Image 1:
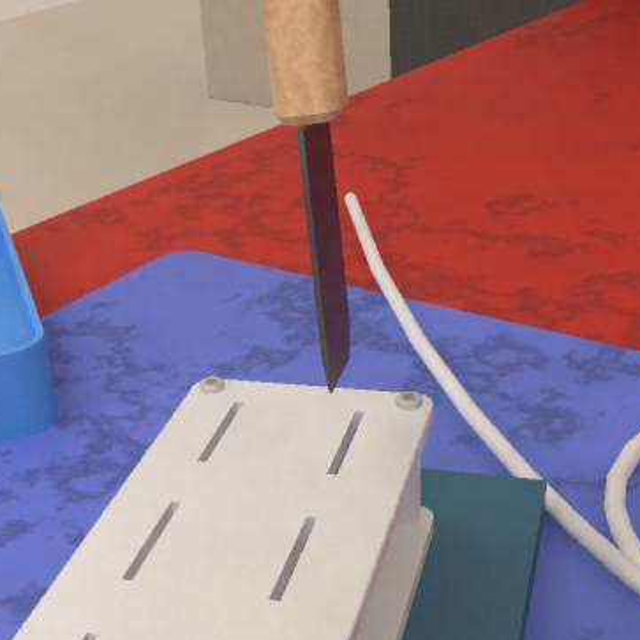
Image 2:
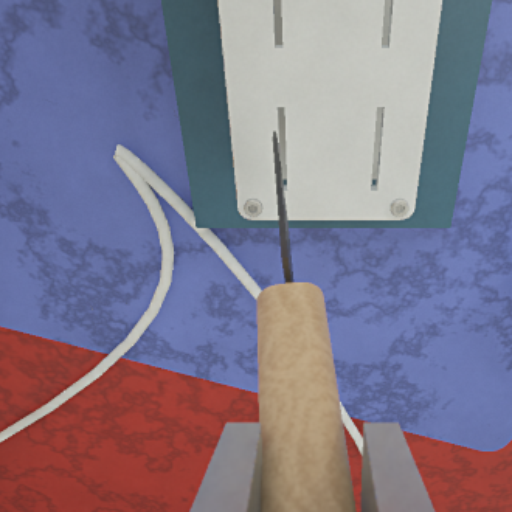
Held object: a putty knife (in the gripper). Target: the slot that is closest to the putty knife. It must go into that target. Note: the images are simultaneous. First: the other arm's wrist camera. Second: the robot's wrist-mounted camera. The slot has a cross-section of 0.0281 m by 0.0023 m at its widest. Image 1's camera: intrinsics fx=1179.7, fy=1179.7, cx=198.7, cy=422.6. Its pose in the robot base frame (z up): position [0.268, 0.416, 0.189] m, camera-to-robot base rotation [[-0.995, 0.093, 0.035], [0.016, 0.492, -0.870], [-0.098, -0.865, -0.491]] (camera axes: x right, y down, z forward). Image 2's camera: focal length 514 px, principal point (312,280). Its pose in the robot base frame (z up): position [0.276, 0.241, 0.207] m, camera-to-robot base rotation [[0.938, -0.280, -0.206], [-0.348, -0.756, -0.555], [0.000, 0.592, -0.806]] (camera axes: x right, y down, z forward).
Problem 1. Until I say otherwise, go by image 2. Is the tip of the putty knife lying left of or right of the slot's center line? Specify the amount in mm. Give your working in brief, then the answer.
Leading end at (279,167), slot at (282,151)
Gap along the axis ≈ 18.8 mm
Pushed straight in, it lands at (282,142)
Its miss has a component of 1.1 px left
Scale that way ≈ 3.16 px/mm
Offset = 1.1 / 3.16 = 0.3 mm
Answer: left, 0.3 mm
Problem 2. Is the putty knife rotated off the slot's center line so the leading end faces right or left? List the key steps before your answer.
Leading end at (279,167)
50 mm back along its center line: (290,289)
If it were straight, that would be at (267,267)
The difference has a component of 26.0 px right
At about 4.71 px/mm, that's 26.0 / 4.71 = 5.5 mm
Its back end leans asin(5.5 / 50) = 6° that way, so its leading end points left
Answer: left
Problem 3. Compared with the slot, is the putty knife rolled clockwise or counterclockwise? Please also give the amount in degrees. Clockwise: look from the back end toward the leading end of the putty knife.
counterclockwise, 4°
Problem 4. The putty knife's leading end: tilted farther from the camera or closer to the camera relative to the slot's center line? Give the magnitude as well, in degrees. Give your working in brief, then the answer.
Leading end at (279,167)
50 mm back along its center line: (290,289)
If it were straight, that would be at (267,267)
The difference has a component of 21.2 px farther from the camera
At about 3.79 px/mm, that's 21.2 / 3.79 = 5.6 mm
Its back end leans asin(5.6 / 50) = 6° that way, so its leading end points closer to the camera
Answer: closer, 6°
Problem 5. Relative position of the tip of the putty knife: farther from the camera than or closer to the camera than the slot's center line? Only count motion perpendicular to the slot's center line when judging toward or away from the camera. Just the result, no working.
closer
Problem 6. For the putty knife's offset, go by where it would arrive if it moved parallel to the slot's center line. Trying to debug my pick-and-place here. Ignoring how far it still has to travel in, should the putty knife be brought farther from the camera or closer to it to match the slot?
Farther
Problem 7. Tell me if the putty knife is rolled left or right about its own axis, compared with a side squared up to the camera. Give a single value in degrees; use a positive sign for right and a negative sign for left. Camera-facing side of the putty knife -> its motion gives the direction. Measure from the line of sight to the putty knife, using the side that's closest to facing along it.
-2
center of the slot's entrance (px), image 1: (346,441)
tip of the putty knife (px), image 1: (340,374)
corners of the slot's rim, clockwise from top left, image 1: (355,411), (364,412), (336,475), (326,473)
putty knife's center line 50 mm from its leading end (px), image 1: (315,143)
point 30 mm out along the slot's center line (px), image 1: (341,322)
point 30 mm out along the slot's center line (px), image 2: (277,194)
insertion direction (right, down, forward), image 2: [0.00, -0.59, 0.81]
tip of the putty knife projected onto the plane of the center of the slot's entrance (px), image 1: (343,447)
